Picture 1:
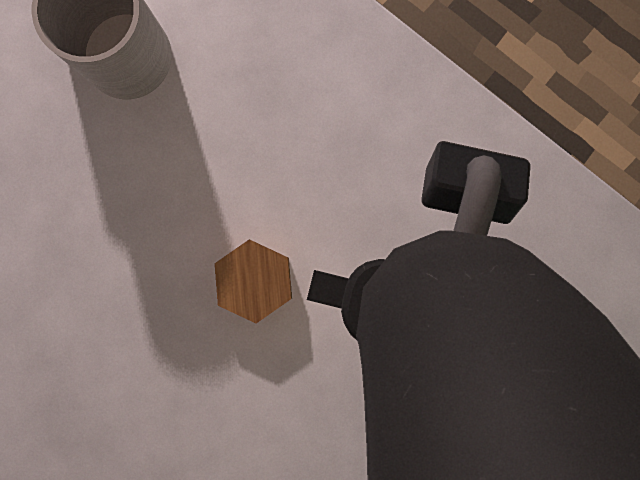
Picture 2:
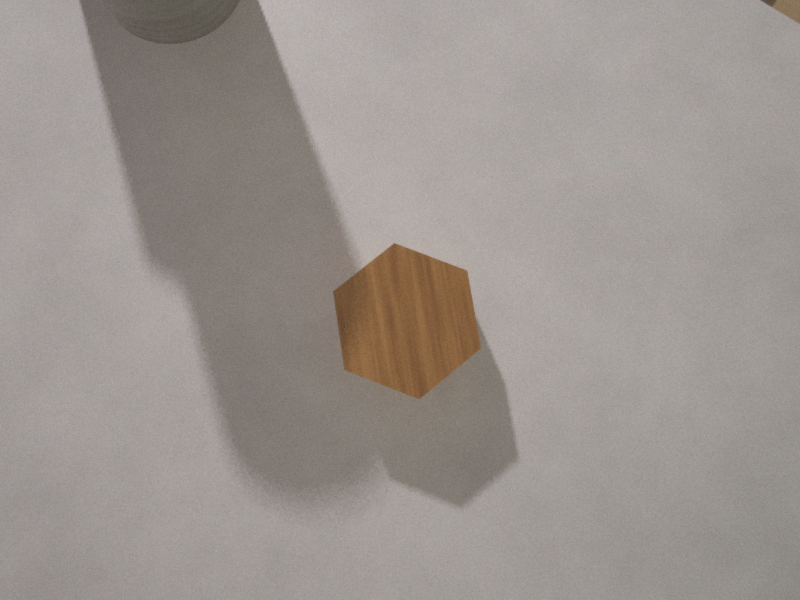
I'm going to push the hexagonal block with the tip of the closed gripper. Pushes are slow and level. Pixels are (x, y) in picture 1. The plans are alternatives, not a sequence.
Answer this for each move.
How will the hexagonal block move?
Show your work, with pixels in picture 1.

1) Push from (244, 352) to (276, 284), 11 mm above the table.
Center of mass: (254, 281)
Looking along the push, its line passes 16 mm right of the center of mass.
Pushing on the right turns it counterclockwise.
Answer: It slides, and turns counterclockwise by about 30° (seen from above).

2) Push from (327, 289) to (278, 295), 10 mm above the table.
Center of mass: (254, 281)
Looking along the push, its line passes 13 mm left of the center of mass.
Pushing on the left turns it clockwise.
Answer: It slides, and turns clockwise by about 20° (seen from above).

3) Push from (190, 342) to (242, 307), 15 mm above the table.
Center of mass: (254, 281)
Looking along the push, its line passes 11 mm right of the center of mass.
Pushing on the right turns it counterclockwise.
Answer: It slides, and turns counterclockwise by about 10° (seen from above).
